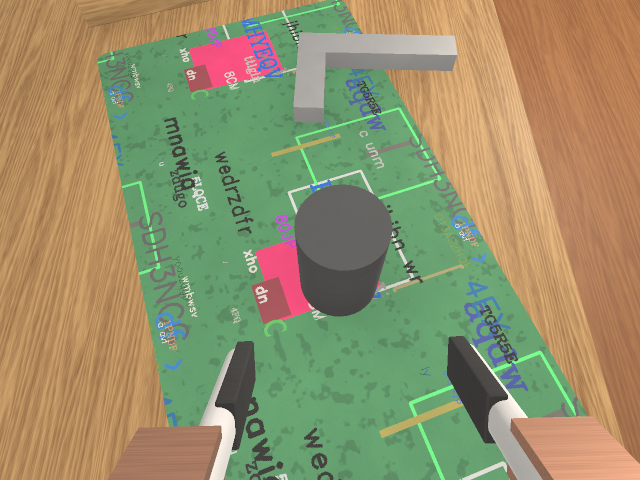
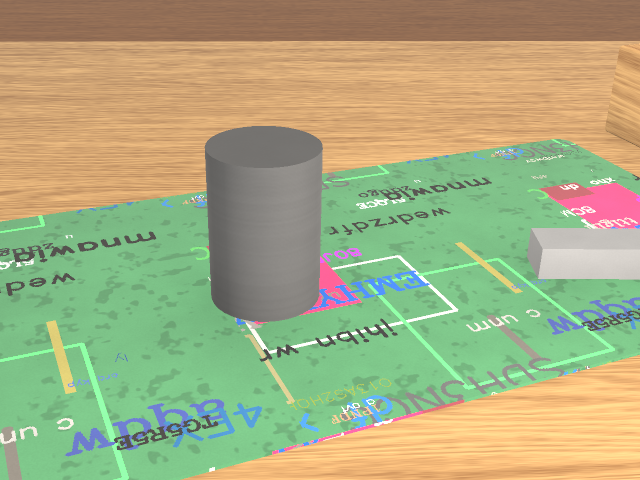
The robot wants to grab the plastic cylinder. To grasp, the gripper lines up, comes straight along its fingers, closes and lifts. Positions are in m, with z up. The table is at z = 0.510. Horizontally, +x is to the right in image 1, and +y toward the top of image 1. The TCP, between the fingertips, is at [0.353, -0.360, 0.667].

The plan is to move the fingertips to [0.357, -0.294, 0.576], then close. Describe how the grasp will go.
It slips out as the fingers close.

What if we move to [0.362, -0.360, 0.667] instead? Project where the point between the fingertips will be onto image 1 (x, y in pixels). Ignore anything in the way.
[378, 358]

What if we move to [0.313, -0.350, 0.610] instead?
[250, 363]

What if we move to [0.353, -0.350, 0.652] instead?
[347, 339]

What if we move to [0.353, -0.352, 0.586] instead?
[341, 379]
